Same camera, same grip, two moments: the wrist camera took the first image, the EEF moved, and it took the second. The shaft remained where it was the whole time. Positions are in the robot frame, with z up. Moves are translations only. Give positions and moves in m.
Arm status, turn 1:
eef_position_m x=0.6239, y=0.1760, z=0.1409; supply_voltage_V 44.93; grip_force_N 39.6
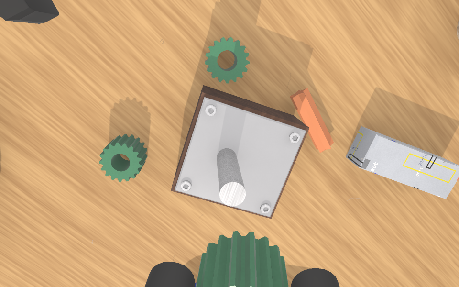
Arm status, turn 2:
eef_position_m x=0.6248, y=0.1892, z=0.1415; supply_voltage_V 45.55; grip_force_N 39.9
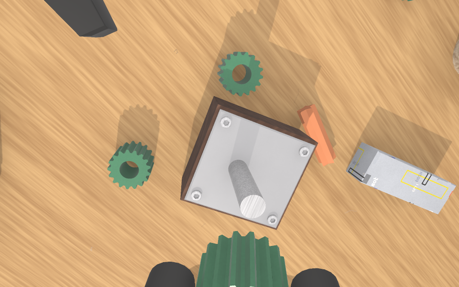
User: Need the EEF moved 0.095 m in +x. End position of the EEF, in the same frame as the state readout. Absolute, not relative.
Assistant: x=0.7198, y=0.1892, z=0.1415
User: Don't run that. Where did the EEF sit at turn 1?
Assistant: x=0.6239, y=0.1760, z=0.1409
